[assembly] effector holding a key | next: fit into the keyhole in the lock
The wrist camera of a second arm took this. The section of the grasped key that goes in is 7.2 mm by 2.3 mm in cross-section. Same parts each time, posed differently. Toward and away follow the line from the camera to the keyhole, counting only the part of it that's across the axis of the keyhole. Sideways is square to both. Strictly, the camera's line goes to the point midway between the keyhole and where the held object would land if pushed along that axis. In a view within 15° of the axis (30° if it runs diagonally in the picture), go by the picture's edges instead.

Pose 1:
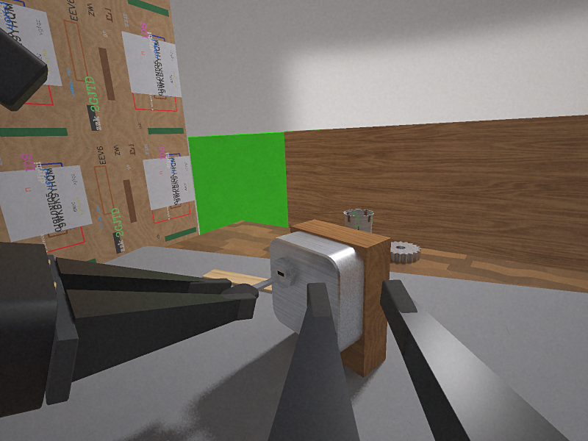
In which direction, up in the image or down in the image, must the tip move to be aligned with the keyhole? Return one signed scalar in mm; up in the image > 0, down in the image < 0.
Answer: 1.5
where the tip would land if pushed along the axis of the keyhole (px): (281, 275)
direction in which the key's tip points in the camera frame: [0.75, -0.25, 0.61]

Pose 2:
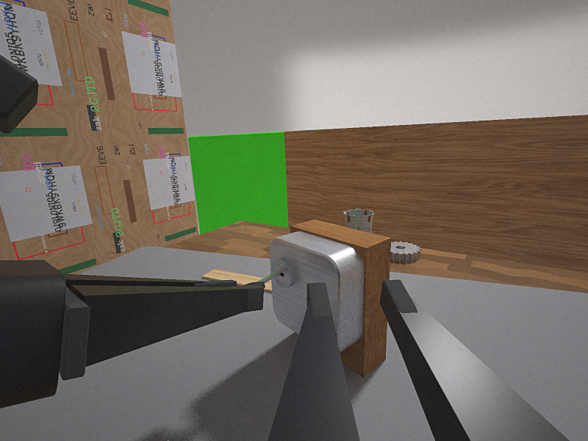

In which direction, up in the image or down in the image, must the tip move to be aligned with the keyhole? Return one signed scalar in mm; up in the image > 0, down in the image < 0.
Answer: -2.3

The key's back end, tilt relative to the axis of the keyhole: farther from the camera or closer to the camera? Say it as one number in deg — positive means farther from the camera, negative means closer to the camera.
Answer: -7.7
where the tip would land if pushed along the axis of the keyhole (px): (280, 270)
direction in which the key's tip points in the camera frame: [0.63, -0.28, 0.73]

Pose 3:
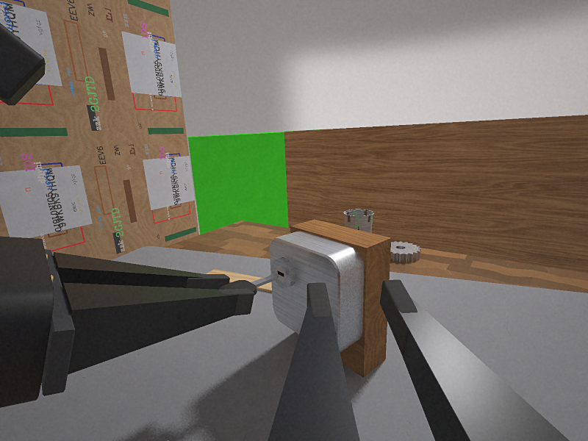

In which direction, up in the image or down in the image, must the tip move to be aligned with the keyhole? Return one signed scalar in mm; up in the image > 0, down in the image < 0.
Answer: 0.0

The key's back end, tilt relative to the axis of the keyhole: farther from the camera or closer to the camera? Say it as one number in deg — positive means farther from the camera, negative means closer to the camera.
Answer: 0.0
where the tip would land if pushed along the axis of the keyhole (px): (280, 273)
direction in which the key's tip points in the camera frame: [0.76, -0.20, 0.62]

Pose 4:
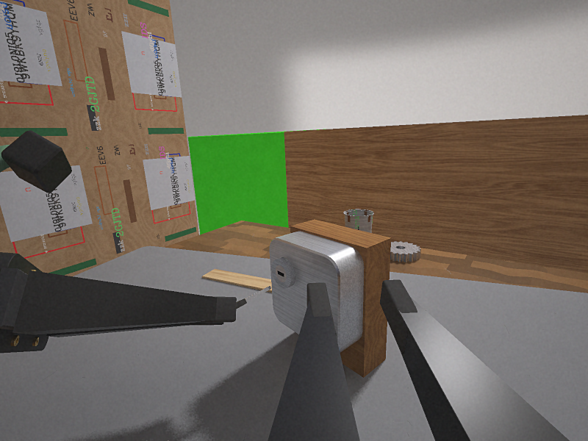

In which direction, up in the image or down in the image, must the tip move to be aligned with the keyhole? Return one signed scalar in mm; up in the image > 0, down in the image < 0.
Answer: 6.2

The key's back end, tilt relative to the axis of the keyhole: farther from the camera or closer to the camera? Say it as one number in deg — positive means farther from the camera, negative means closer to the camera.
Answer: 5.0
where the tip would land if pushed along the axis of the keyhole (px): (283, 281)
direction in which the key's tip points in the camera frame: [0.77, -0.31, 0.56]

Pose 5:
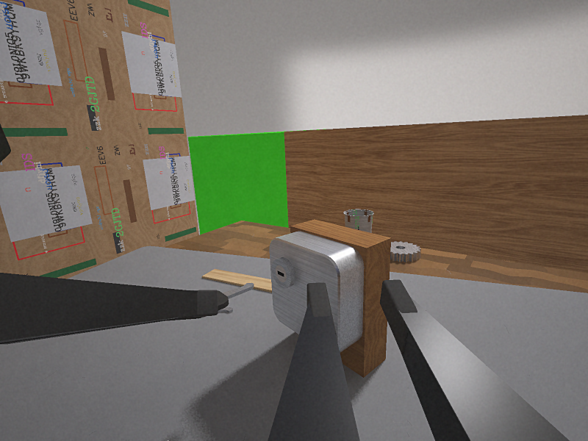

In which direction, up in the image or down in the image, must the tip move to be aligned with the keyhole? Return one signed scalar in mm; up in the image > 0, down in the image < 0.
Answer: 0.0

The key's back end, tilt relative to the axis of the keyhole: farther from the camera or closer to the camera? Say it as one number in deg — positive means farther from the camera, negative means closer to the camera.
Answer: -0.1
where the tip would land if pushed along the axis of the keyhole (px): (280, 273)
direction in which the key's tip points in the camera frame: [0.76, -0.20, 0.62]

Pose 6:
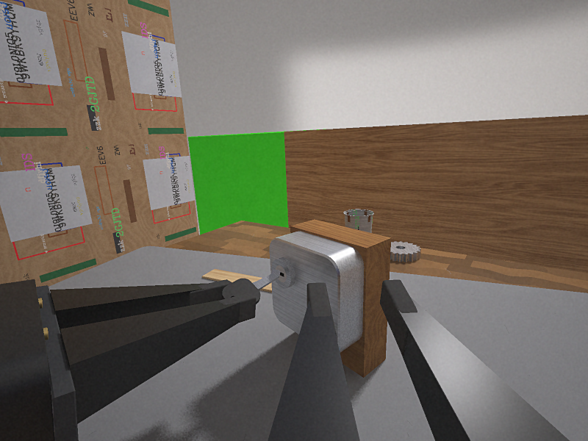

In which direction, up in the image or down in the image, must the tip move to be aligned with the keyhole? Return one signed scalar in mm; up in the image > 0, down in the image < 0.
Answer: -1.9

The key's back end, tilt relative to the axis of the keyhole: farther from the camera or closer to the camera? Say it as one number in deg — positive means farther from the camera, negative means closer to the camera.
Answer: 4.4
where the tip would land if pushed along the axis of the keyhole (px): (282, 270)
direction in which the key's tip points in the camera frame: [0.73, -0.37, 0.57]

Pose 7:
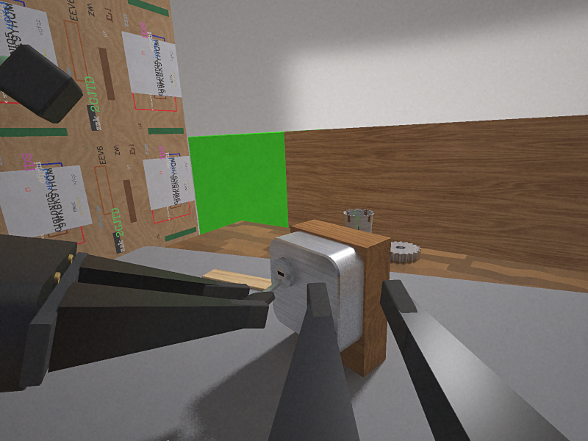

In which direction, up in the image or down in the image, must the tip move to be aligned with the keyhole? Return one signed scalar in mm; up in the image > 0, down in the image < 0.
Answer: 4.3

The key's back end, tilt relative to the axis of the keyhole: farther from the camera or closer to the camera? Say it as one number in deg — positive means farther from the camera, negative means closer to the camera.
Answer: -21.2
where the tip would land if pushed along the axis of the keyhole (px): (283, 279)
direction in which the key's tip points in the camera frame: [0.43, -0.24, 0.87]

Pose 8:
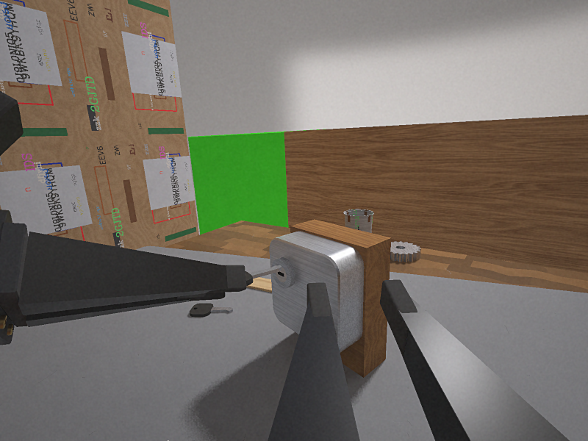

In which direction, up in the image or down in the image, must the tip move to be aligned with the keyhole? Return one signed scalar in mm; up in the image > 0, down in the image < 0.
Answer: -4.2

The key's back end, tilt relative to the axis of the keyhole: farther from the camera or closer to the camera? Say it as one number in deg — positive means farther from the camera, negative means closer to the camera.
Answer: 10.5
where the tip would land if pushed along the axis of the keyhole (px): (293, 262)
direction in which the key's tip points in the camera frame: [0.87, -0.18, 0.45]
